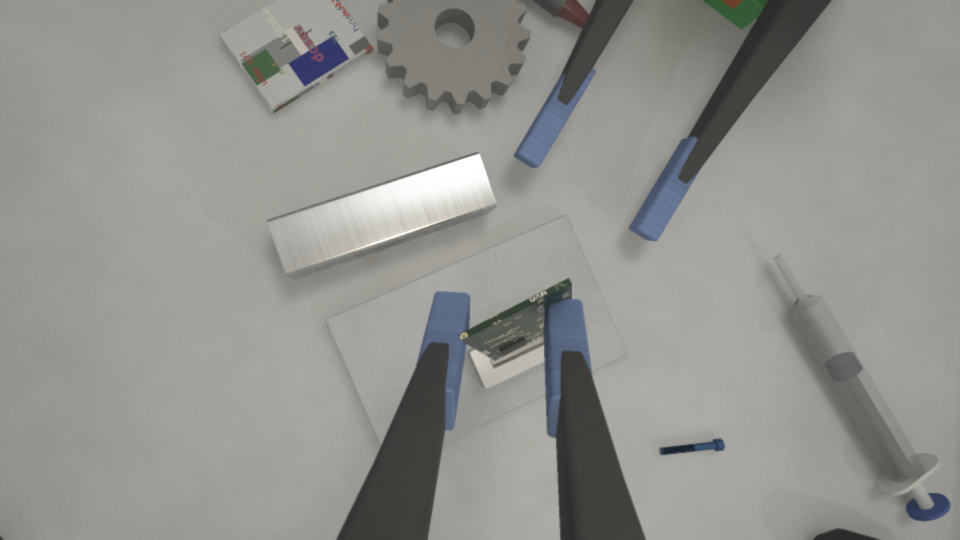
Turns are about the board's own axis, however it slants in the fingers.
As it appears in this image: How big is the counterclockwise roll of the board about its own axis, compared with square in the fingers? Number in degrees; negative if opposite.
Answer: 30
